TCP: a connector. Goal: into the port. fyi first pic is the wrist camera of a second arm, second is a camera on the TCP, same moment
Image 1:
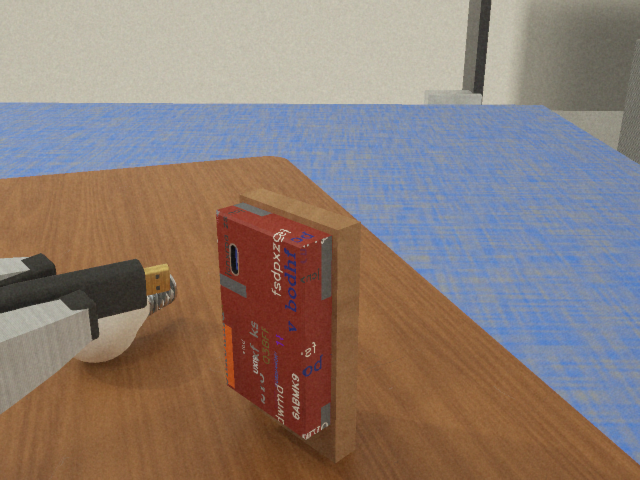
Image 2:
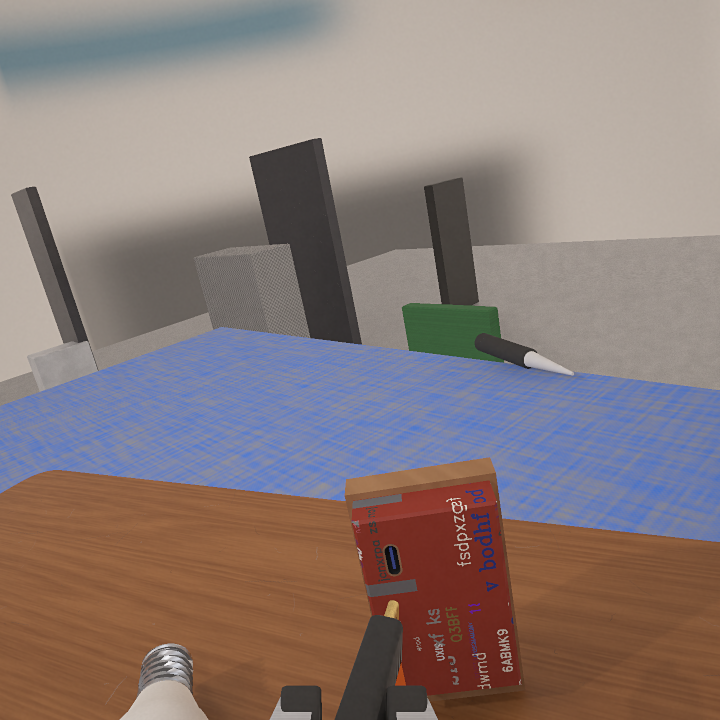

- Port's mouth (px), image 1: x=234, y=259
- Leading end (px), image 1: x=168, y=277
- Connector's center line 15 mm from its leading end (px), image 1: x=111, y=289
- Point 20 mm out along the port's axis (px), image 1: x=174, y=280
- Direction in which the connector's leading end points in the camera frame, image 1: [0.87, -0.19, 0.46]
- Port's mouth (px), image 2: x=392, y=560
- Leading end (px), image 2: x=393, y=614
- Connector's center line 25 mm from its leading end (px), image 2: x=364, y=710
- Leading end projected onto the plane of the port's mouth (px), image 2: x=391, y=554
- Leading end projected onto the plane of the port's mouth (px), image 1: x=234, y=254
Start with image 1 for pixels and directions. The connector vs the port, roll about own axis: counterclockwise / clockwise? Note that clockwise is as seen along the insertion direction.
Clockwise
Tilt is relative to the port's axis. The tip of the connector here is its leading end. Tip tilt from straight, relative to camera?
13° toward the camera.
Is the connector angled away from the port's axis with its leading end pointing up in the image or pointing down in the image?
Down
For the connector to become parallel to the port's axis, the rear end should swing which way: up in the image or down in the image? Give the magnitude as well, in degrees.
Down, 7°
